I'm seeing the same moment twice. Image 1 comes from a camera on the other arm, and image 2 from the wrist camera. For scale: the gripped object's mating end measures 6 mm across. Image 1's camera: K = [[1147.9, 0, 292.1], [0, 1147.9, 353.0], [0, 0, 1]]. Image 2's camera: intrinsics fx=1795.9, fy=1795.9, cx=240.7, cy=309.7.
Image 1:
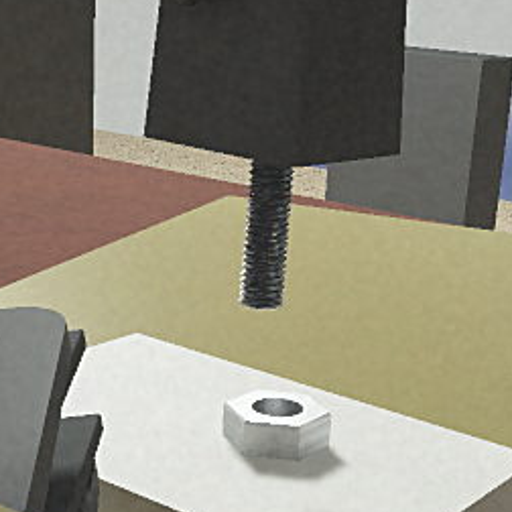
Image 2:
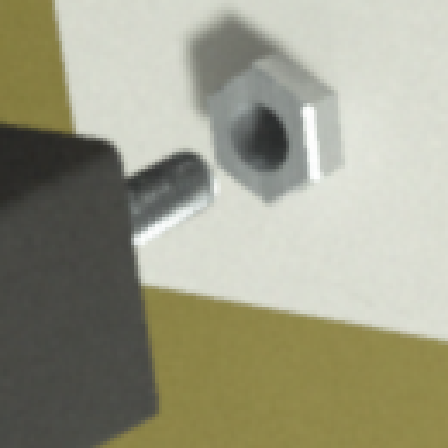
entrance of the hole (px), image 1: [277, 407]
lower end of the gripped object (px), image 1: [260, 304]
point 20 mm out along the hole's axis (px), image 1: [287, 265]
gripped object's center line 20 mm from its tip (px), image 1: [273, 155]
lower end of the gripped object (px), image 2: [194, 179]
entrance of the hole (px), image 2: [259, 137]
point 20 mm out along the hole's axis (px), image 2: [127, 204]
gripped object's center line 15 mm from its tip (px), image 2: [83, 236]
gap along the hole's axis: 14.1 mm
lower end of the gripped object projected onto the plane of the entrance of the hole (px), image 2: [284, 132]
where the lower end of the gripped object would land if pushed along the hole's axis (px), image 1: [254, 402]
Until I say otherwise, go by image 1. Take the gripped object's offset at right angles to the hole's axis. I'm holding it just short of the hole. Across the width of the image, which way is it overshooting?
To the left.
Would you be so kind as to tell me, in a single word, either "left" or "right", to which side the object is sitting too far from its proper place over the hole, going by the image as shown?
left
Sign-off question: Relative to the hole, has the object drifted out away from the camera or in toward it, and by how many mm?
Out away from the camera, 1.2 mm
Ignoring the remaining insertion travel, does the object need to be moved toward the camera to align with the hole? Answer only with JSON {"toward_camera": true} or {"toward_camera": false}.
{"toward_camera": true}
